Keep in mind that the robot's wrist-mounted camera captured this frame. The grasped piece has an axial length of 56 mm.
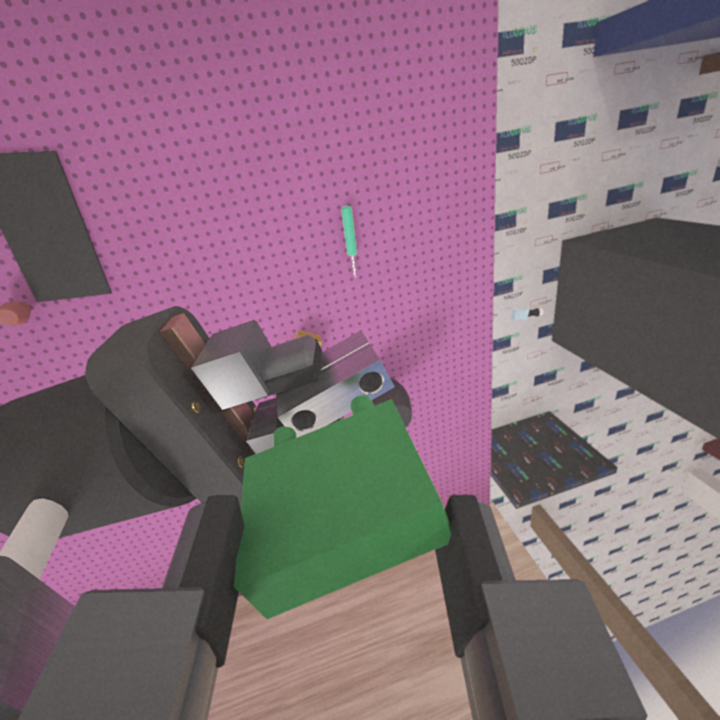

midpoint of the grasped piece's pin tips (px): (322, 418)
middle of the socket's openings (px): (337, 401)
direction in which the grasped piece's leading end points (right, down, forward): [-0.22, -0.47, 0.85]
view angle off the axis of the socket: 35.2 degrees
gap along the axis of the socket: 8.0 mm
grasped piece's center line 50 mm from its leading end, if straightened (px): (353, 537)
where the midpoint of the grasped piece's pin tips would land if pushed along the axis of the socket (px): (319, 406)

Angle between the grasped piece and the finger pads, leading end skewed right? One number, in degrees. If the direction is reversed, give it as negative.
-9.1

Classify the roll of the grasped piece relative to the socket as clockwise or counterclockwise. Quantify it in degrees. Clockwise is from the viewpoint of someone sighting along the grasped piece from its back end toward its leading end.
clockwise, 7.5 degrees

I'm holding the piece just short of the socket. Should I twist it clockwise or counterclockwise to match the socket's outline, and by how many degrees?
Counterclockwise, 7.5 degrees.

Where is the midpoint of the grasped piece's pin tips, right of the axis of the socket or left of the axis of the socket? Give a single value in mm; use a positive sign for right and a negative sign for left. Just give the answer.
-7.0

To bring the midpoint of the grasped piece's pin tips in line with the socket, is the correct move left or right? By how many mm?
right, 7.0 mm

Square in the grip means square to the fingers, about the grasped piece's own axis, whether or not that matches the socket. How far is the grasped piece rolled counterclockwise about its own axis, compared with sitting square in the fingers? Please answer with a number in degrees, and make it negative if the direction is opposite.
21.8

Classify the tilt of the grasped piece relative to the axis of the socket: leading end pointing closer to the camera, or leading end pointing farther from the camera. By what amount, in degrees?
closer, 0.7 degrees
